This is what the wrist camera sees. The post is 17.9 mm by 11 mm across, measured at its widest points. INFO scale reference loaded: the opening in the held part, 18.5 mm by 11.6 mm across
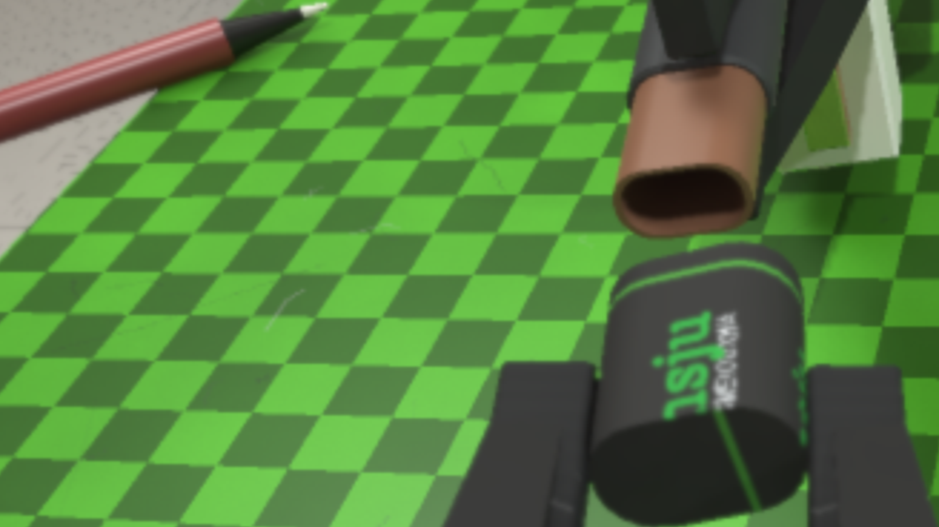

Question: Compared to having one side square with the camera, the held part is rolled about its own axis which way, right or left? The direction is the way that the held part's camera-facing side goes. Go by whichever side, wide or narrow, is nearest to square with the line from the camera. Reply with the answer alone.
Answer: Left

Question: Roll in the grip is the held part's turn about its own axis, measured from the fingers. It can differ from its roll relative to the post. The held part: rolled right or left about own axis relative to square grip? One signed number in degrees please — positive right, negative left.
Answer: -16.4

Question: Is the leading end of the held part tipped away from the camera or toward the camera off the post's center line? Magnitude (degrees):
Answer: Away, 4.3°

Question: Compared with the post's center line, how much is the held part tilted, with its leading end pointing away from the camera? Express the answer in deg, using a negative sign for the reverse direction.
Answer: +4.3

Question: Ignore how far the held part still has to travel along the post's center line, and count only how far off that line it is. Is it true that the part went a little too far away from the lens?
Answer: No

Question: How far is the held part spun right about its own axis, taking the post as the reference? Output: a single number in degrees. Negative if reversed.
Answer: -3.5

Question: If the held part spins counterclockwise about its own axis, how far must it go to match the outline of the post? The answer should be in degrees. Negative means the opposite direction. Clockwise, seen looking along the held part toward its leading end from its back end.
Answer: -3.5
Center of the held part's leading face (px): (706, 301)
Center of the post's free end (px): (682, 202)
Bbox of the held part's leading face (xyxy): [609, 239, 803, 359]
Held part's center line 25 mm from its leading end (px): (698, 461)
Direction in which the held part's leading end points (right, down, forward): [0.00, -0.67, 0.74]
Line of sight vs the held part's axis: 38.2°
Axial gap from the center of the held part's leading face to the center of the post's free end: 27.7 mm
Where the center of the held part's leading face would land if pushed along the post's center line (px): (729, 148)
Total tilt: 5.5°
